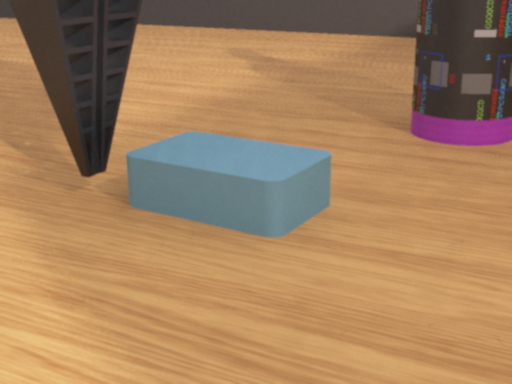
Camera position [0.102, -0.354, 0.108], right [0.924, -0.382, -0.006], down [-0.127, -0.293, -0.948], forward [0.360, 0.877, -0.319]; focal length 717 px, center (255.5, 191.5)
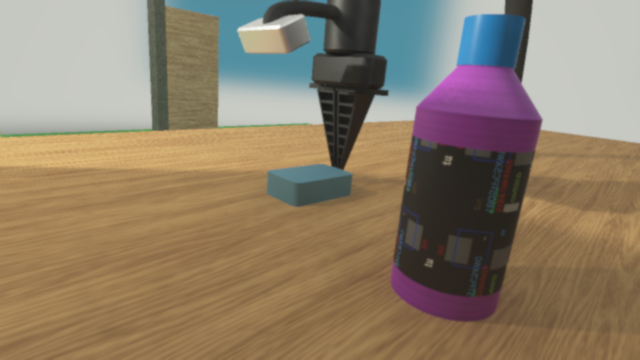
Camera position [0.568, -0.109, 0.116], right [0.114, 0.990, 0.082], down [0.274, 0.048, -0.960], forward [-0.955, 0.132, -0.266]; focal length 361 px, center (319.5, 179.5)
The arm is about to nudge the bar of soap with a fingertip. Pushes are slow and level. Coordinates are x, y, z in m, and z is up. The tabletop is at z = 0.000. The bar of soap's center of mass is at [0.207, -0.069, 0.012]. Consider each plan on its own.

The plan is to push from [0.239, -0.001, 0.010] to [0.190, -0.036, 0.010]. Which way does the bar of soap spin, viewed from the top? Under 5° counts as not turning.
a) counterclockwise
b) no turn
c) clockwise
a

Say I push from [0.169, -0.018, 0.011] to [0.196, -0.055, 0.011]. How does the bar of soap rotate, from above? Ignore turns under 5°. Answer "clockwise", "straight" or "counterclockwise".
straight

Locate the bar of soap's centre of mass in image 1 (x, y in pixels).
[229, 178]

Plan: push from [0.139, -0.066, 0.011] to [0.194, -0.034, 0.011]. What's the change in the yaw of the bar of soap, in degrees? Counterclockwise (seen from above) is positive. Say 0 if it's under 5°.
-38

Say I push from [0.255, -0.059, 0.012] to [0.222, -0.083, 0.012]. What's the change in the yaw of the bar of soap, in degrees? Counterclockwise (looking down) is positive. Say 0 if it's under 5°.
-28

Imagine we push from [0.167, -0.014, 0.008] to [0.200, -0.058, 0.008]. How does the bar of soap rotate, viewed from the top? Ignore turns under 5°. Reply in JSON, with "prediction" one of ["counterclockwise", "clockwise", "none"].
{"prediction": "none"}
